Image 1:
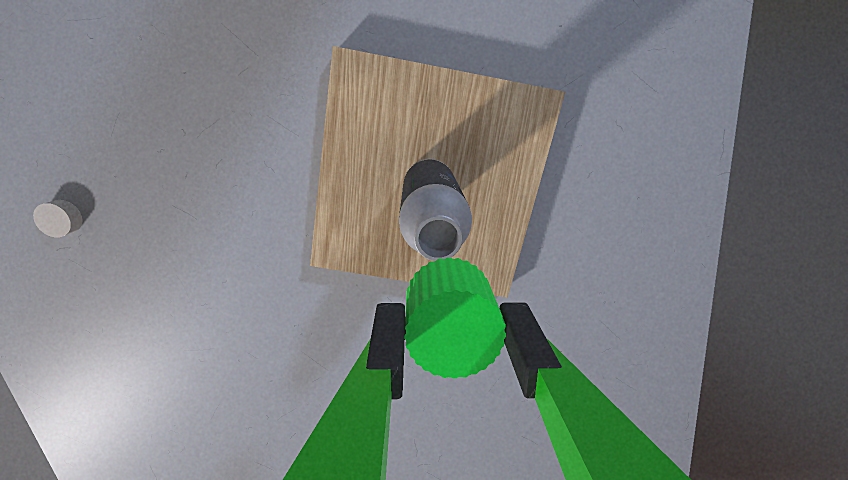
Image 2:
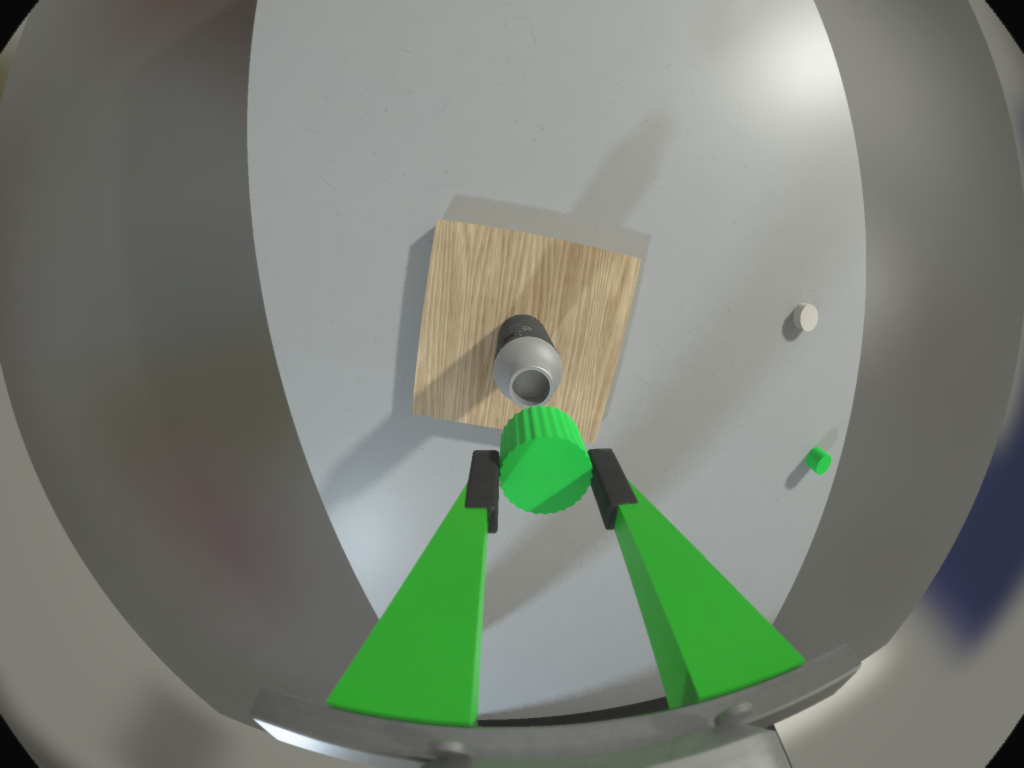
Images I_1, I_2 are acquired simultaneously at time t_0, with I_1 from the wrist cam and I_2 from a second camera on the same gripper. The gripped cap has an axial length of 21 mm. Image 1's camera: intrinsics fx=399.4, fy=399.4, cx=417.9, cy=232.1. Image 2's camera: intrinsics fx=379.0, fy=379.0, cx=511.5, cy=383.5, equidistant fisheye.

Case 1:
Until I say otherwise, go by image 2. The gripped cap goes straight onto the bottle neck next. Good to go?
Yes. It's lined up and straight, so guide it straight on.
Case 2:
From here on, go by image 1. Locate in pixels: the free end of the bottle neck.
(438, 239)
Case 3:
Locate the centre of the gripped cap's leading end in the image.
(448, 296)
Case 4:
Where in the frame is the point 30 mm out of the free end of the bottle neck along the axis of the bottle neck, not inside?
(443, 267)
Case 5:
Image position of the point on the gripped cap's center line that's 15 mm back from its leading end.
(453, 323)
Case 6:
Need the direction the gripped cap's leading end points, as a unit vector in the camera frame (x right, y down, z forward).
[-0.01, -0.32, 0.95]
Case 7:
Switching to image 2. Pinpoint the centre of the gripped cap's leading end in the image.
(540, 442)
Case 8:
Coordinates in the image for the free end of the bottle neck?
(531, 388)
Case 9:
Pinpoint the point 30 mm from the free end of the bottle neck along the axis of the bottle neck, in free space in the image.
(535, 414)
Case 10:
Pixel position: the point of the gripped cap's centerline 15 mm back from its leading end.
(544, 466)
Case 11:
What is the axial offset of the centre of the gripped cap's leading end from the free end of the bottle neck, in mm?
52
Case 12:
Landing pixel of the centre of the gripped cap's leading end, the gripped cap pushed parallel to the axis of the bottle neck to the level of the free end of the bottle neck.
(531, 388)
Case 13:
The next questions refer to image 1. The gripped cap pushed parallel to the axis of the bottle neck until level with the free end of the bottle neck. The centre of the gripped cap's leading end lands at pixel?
(438, 238)
